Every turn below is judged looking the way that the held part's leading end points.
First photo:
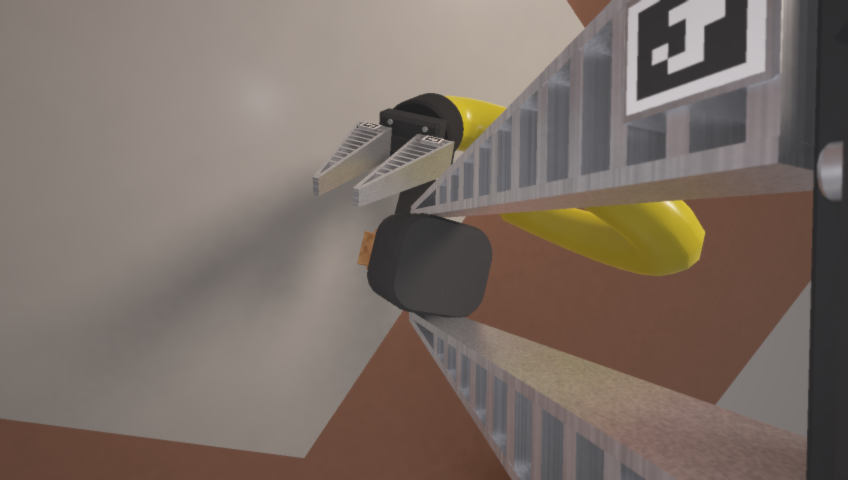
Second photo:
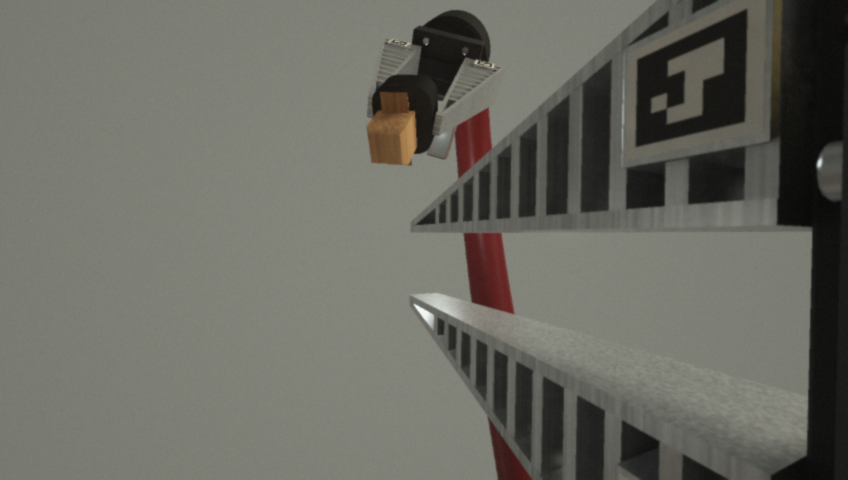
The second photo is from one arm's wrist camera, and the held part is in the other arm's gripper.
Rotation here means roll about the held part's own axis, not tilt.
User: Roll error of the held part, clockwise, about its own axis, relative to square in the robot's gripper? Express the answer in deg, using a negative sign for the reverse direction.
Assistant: +12.1
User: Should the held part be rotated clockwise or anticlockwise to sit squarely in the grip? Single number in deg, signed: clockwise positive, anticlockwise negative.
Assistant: -12.1
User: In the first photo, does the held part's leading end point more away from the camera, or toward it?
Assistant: Away
